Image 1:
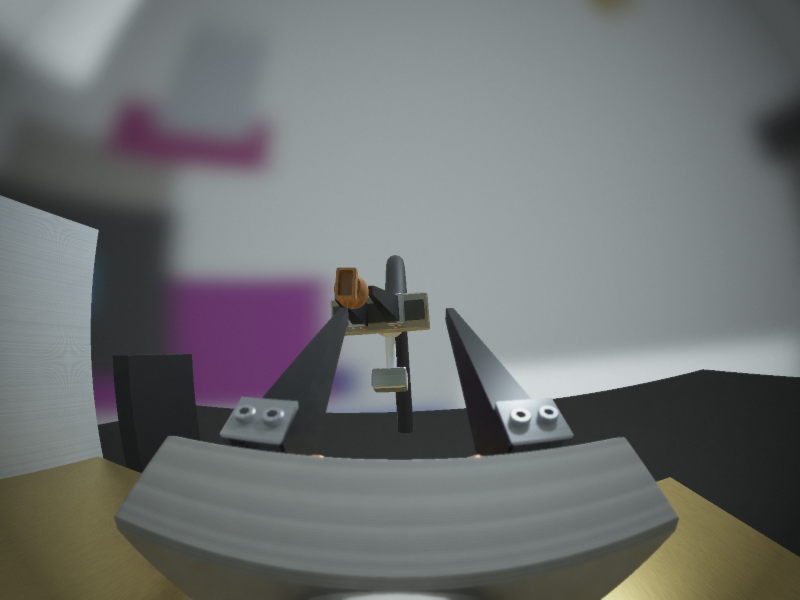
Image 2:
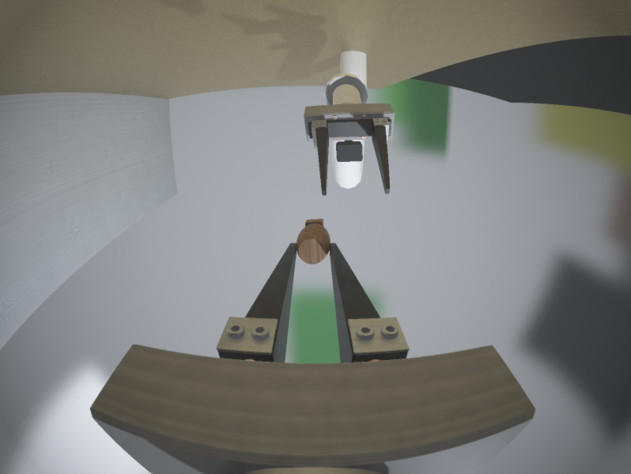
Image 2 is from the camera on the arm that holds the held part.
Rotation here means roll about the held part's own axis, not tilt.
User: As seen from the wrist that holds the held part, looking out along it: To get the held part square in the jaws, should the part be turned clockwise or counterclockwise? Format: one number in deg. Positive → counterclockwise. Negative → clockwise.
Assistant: -5
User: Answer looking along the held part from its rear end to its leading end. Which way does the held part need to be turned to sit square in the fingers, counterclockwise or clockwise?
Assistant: clockwise
